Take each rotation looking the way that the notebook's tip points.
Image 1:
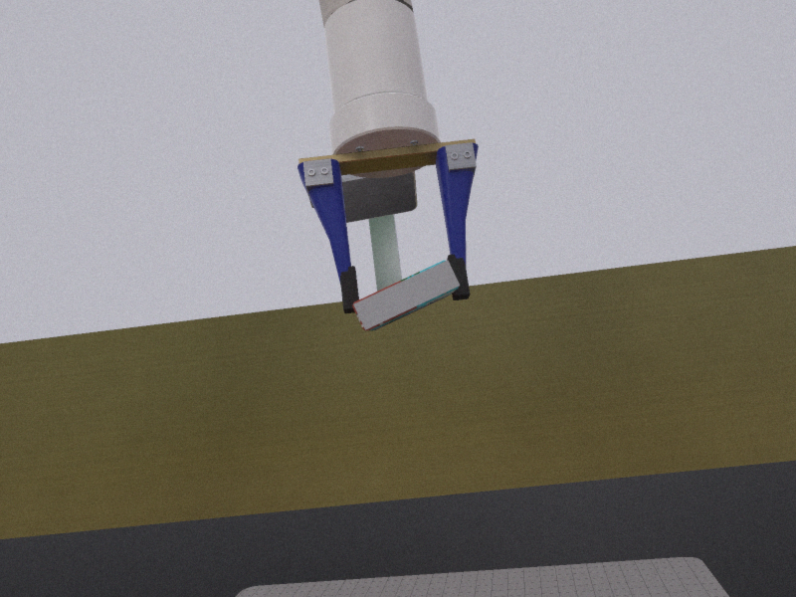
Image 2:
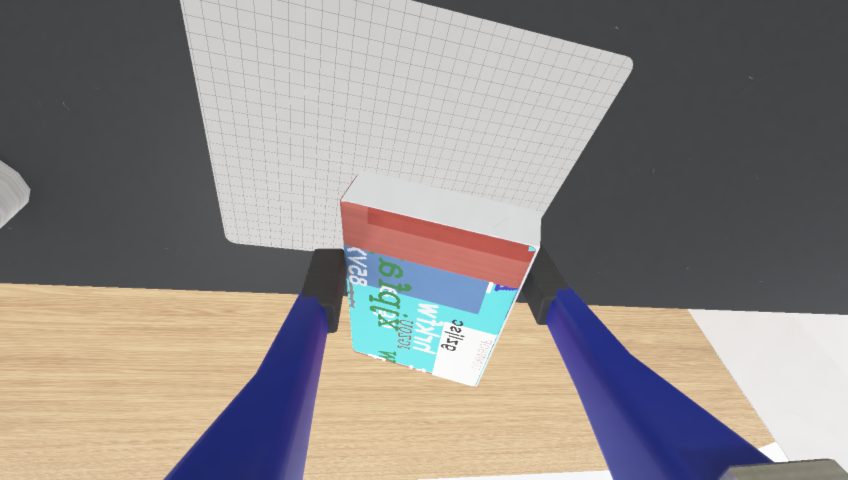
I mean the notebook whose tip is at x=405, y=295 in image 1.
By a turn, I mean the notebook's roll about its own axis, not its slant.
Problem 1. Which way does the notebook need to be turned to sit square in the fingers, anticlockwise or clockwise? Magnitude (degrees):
anticlockwise, 18.3 deg
